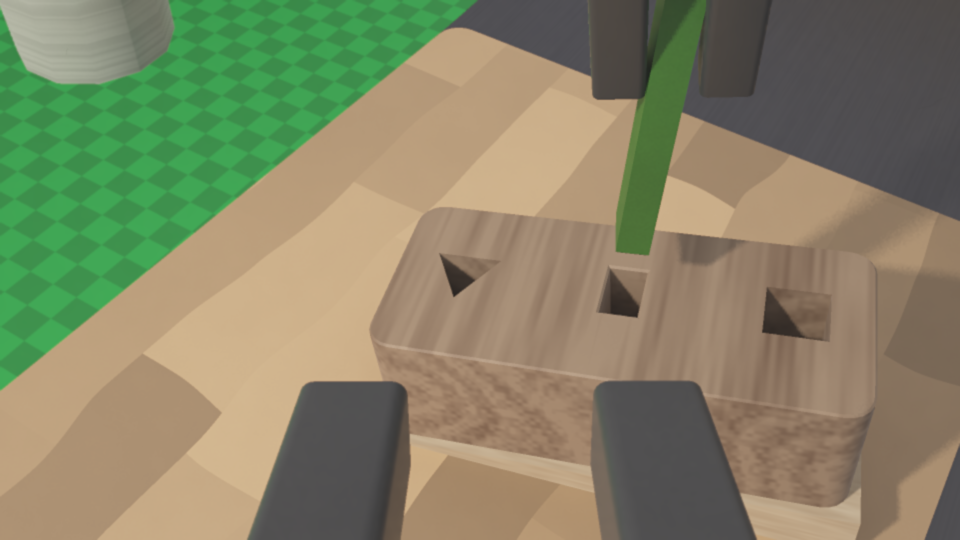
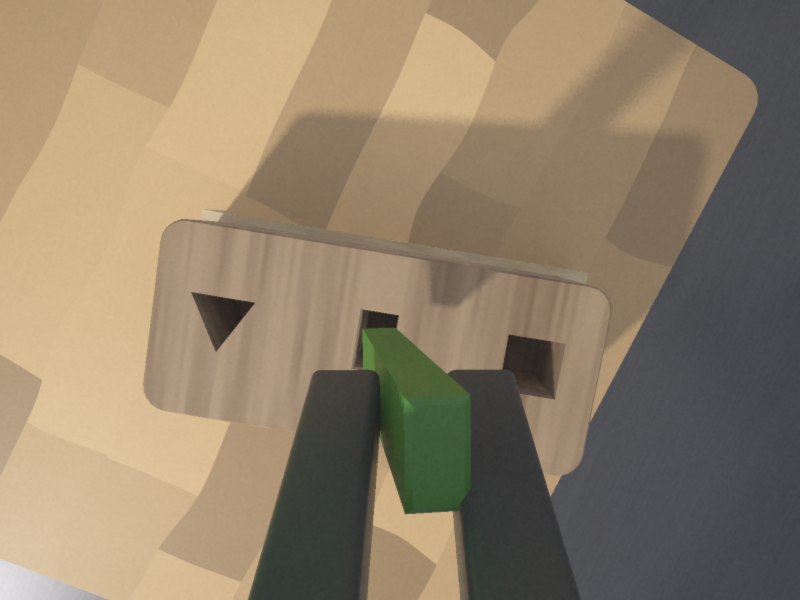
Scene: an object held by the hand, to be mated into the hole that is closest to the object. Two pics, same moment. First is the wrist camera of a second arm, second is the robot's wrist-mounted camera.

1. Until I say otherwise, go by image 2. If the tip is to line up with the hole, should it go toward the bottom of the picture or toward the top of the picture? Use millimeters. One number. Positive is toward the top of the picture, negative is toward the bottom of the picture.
0.4
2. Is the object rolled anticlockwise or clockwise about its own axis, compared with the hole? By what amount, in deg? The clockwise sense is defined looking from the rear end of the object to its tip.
Anticlockwise, 10°
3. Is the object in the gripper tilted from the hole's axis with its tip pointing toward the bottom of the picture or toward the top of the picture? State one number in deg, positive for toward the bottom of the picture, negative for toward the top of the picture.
2
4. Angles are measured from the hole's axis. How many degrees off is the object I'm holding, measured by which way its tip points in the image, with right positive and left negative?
-8°
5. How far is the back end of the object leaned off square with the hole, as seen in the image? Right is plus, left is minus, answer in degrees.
8°
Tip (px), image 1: (631, 236)
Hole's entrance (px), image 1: (623, 290)
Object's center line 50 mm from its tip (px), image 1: (665, 72)
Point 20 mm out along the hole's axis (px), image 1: (623, 238)
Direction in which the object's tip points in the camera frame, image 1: [-0.05, 0.72, 0.69]
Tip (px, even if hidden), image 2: (379, 357)
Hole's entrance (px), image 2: (376, 341)
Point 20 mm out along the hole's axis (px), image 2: (371, 354)
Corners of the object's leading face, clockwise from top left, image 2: (366, 331), (391, 331), (392, 382), (366, 382)
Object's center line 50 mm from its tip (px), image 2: (405, 400)
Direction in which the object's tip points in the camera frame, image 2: [-0.13, -0.06, 0.99]
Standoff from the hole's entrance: 21.1 mm
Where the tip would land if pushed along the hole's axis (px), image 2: (383, 342)
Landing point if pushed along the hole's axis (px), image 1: (630, 292)
